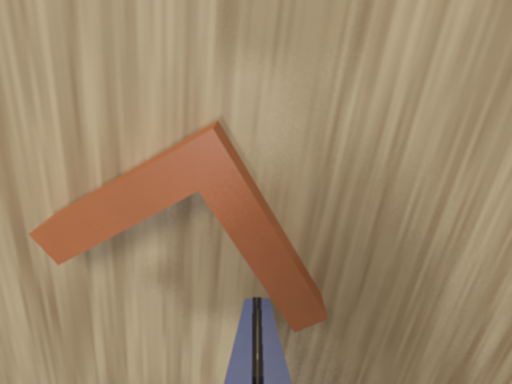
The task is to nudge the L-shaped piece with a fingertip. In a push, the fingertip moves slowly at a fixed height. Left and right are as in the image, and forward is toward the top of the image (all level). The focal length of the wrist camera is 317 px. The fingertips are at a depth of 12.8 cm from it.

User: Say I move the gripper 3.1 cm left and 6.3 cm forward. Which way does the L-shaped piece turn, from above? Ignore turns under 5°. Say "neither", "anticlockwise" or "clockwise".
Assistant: neither
